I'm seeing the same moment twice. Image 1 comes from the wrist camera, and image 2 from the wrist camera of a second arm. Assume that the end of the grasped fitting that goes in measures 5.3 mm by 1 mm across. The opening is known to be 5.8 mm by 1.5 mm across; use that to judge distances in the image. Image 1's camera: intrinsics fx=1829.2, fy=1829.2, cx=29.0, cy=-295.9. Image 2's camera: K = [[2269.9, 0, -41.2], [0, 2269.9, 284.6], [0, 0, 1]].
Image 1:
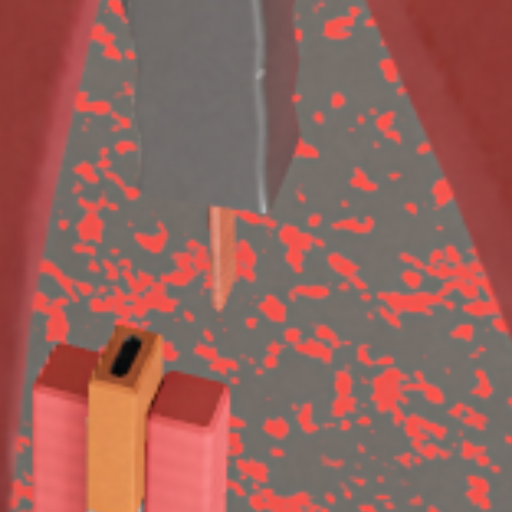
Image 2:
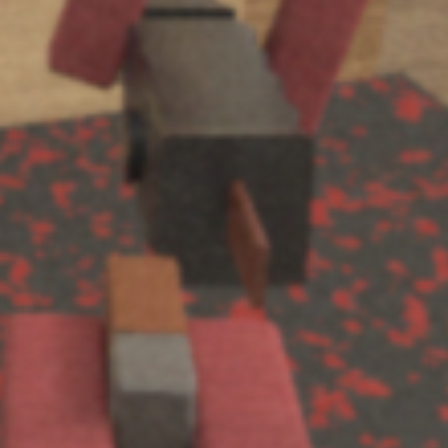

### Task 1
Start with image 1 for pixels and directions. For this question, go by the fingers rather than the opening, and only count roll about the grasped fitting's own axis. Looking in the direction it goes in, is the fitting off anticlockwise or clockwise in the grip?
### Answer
clockwise
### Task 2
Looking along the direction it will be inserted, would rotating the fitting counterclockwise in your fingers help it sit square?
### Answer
Yes
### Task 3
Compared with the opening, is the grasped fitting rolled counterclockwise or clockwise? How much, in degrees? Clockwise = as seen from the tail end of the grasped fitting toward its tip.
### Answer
clockwise, 1°
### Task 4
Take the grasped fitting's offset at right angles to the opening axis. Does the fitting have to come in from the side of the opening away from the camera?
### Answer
No
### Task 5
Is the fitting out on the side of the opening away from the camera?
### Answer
No
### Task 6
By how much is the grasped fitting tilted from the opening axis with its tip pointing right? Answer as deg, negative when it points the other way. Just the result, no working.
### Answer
4
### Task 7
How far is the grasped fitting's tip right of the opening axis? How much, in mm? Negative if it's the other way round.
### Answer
8.9
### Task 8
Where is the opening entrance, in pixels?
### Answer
(126, 355)
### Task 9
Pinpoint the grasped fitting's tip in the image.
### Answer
(224, 291)
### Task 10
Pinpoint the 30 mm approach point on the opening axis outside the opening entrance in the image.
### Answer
(131, 80)
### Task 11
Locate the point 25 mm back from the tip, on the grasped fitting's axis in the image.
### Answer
(216, 55)
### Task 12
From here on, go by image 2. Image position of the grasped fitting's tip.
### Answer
(259, 276)
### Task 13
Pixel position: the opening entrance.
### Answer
(137, 317)
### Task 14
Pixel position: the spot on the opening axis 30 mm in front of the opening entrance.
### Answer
(124, 192)
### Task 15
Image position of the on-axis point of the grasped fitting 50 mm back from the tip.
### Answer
(184, 84)
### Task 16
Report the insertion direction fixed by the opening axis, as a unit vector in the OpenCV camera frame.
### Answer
[-0.04, 0.32, -0.94]
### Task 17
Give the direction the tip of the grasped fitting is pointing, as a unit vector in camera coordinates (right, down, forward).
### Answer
[0.02, 0.36, -0.93]
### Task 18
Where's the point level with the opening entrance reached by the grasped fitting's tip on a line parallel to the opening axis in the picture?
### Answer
(272, 322)
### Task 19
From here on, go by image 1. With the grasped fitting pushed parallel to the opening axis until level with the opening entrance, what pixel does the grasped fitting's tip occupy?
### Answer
(220, 378)
